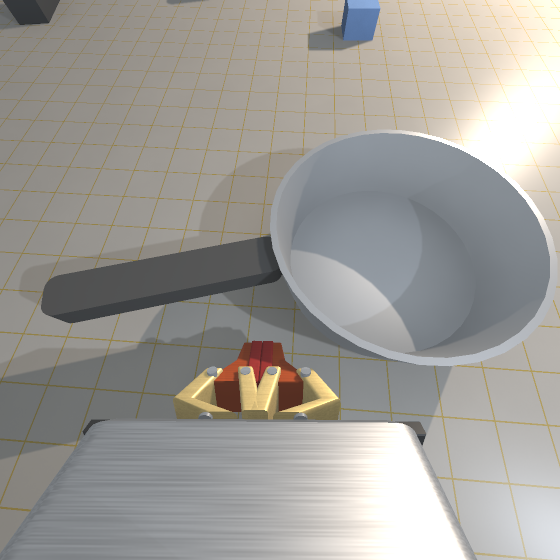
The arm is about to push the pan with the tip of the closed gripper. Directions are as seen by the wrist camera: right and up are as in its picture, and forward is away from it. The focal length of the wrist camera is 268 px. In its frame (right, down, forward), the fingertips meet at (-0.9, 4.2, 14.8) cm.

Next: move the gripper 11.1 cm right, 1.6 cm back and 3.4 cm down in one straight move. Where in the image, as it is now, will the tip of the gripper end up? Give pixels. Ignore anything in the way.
(486, 435)

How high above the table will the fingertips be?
1.6 cm

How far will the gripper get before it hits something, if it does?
All the way
